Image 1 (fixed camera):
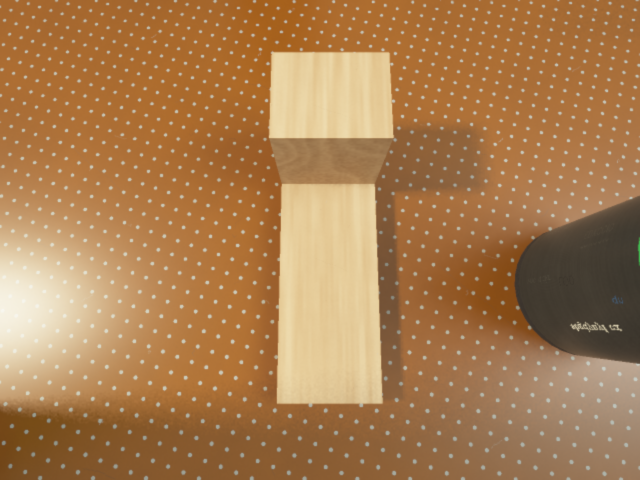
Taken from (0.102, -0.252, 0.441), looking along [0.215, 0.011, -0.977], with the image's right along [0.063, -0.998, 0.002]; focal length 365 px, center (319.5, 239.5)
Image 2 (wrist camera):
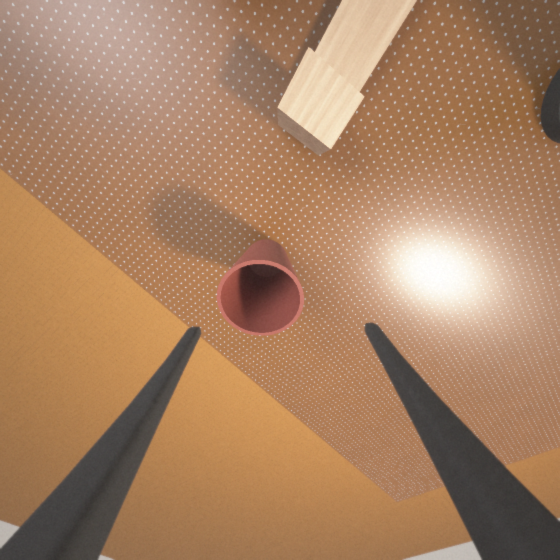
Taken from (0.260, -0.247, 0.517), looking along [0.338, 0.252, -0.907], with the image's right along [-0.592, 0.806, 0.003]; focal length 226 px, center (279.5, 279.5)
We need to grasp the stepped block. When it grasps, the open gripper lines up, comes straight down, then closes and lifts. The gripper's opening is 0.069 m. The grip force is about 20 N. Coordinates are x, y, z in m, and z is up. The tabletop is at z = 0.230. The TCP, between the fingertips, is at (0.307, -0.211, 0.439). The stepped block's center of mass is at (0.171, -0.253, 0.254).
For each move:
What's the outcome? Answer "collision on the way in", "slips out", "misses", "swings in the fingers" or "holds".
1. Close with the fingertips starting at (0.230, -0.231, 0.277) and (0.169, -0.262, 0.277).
holds
